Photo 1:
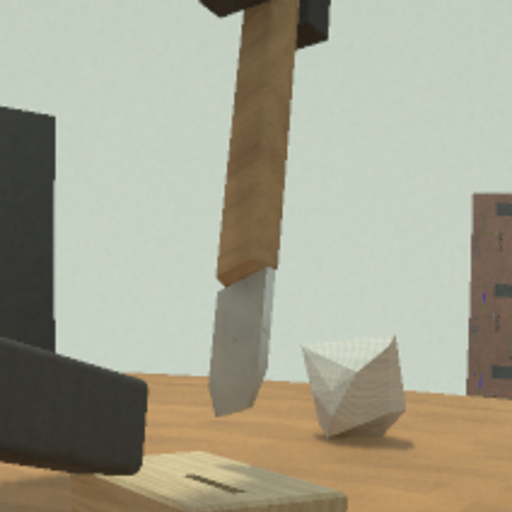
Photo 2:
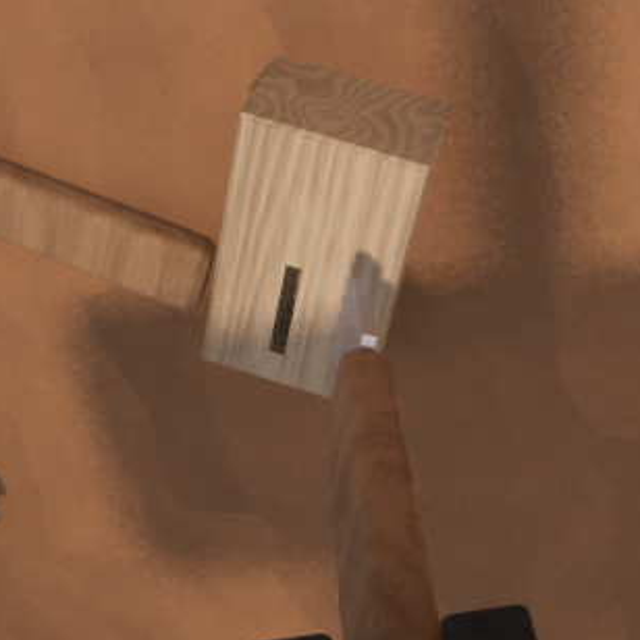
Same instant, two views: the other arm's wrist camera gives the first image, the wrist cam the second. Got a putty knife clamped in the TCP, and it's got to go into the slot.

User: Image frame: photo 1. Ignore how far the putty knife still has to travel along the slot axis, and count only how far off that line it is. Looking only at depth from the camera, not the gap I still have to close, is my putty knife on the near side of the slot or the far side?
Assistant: It's on the far side.
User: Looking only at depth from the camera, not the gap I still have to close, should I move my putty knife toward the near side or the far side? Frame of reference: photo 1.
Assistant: Toward the near side.
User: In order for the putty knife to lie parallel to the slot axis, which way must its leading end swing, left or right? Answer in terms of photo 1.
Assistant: Right
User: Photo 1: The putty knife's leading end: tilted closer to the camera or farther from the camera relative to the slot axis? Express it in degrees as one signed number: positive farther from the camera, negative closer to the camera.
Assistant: -20
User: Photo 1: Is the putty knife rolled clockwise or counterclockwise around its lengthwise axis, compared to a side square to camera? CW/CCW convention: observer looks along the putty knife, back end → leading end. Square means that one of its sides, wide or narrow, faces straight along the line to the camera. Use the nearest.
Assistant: Counterclockwise
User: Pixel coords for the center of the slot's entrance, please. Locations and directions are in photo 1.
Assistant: [212, 483]
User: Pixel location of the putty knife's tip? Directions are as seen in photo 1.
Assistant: [233, 412]
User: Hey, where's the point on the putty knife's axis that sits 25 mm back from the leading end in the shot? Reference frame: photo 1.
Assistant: [243, 307]
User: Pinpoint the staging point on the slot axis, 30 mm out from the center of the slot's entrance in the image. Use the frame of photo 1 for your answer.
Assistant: [213, 337]
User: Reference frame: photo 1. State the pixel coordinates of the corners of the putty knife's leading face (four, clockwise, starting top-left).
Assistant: [215, 416], [247, 407], [252, 408], [219, 417]
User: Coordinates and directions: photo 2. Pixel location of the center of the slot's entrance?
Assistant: [284, 311]
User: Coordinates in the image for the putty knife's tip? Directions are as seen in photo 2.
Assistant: [344, 314]
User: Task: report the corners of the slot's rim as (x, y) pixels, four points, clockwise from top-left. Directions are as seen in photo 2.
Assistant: [286, 264], [302, 269], [283, 355], [268, 350]
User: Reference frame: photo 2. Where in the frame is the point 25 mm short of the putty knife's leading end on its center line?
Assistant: [352, 375]
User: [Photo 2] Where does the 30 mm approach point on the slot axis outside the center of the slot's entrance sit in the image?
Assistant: [241, 405]
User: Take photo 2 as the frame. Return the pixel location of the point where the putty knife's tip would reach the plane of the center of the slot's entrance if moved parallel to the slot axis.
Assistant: [359, 276]
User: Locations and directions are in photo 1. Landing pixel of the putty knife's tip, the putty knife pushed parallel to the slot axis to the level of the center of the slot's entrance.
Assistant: [232, 468]
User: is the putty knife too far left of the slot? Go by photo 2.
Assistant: no
